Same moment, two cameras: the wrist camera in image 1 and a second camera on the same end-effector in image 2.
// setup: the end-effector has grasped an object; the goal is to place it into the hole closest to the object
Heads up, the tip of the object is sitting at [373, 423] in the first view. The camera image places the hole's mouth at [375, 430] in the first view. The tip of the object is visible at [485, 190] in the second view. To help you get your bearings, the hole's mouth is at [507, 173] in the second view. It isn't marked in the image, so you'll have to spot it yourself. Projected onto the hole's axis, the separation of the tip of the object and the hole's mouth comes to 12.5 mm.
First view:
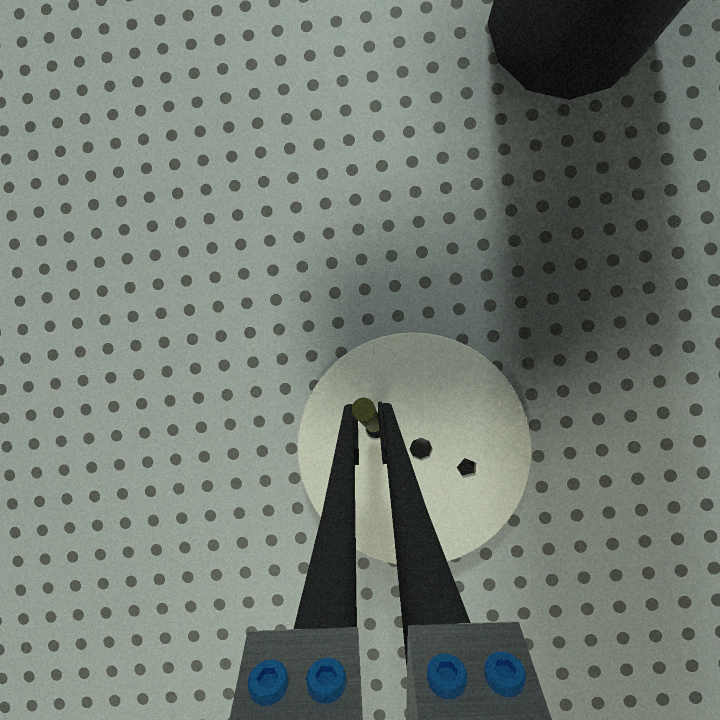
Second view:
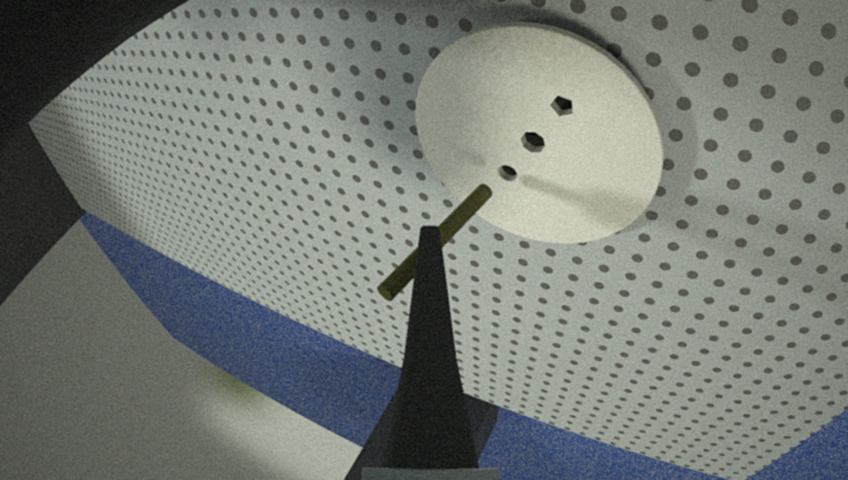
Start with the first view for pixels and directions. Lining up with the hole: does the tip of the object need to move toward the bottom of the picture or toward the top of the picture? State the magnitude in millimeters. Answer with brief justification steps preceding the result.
Tip at [373, 423], hole at [375, 430]
Gap along the axis ≈ 12.5 mm
Pushed straight in, it lands at [374, 420]
Its miss has a component of 10.4 px toward the top of the picture
Scale that way ≈ 2.43 px/mm
Offset = 10.4 / 2.43 = 4.3 mm
So: Down, 4.3 mm
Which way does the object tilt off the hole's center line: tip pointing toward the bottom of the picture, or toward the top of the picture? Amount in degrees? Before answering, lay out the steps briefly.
Tip at [373, 423]
50 mm back along its center line: [365, 411]
If it were straight, that would be at [365, 446]
The difference has a component of 33.8 px toward the top of the picture
At about 3.52 px/mm, that's 33.8 / 3.52 = 9.6 mm
Its back end leans asin(9.6 / 50) = 11° that way, so its tip points toward the bottom of the picture
So: Down, 11 deg
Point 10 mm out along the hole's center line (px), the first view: [374, 433]
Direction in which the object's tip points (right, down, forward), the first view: [0.07, 0.20, 0.98]
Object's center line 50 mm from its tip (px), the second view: [399, 278]
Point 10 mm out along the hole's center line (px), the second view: [498, 189]
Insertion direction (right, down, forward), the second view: [0.44, -0.69, 0.58]
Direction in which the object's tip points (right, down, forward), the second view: [0.61, -0.61, 0.51]
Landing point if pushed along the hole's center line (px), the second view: [497, 170]
